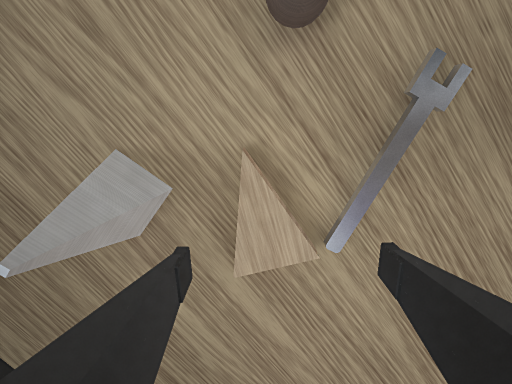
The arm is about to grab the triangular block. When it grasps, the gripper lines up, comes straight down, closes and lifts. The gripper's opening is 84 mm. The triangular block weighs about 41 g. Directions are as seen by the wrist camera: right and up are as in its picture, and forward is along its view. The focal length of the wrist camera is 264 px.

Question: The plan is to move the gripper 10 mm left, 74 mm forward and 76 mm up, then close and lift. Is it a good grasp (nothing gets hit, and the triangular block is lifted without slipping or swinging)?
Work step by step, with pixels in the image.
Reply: Open fingertips: (202, 131) and (318, 128)
Their height above the table: 8 mm
Way in: clear.
Between the pads: nothing. They close 6 mm to the side of it.
Answer: No

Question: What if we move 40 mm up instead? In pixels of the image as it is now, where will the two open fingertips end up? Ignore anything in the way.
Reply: (191, 173) and (378, 169)

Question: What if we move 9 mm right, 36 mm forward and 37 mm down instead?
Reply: (221, 308) and (365, 305)
